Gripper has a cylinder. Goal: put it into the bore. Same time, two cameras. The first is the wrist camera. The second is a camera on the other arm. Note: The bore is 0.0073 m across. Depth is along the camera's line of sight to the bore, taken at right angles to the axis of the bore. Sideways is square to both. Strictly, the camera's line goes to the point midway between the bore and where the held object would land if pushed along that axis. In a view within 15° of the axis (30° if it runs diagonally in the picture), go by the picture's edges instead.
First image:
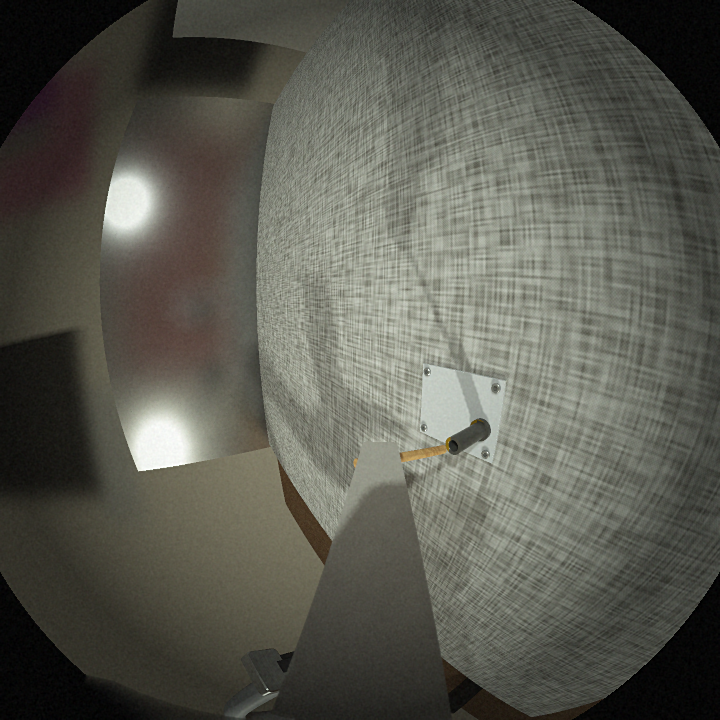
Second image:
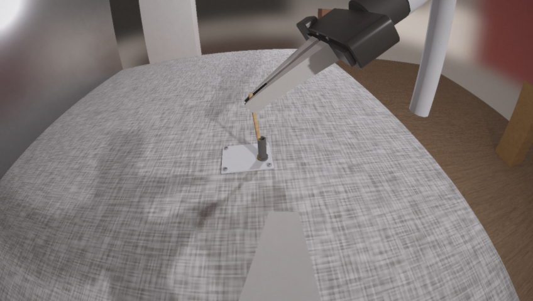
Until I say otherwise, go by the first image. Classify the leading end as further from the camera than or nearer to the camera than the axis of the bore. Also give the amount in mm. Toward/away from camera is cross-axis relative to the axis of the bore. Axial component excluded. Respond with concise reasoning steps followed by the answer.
The first image: leading end at (443, 449), bore at (452, 445)
The second image: leading end at (258, 137), bore at (261, 138)
Let g be the gap along the axis, d the offset away from the first image's camera, and s the offset downward in the first image
s ≈ -1.0 mm
In the first image it looks 5.9 mm out along the axis: 0.69 g + 0.73 d = 5.9
In the second image it looks 1.5 mm out along the axis: 0.83 g - 0.42 d - 0.37 s = 1.5
Solving: g = 3.7 mm, d = 4.6 mm
=> 4.6 mm further
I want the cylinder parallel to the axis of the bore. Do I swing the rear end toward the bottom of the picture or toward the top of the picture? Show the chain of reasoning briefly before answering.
Leading end at (443, 449)
50 mm back along its center line: (372, 461)
If it were straight, that would be at (376, 482)
The difference has a component of 20.2 px toward the top of the picture
At about 2.01 px/mm, that's 20.2 / 2.01 = 10.0 mm
Its rear end leans asin(10.0 / 50) = 12° that way, so its leading end points toward the bottom of the picture
=> down
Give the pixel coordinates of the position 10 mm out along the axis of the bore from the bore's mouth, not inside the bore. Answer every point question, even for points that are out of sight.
(442, 451)
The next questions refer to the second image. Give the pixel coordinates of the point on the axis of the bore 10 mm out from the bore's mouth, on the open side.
(261, 132)
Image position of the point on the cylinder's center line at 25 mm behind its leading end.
(255, 119)
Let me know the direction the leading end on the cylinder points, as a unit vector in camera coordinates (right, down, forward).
[0.15, 0.88, 0.45]
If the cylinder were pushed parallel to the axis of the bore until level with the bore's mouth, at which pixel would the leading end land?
(258, 139)
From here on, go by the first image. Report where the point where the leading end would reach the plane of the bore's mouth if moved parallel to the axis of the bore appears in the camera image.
(447, 447)
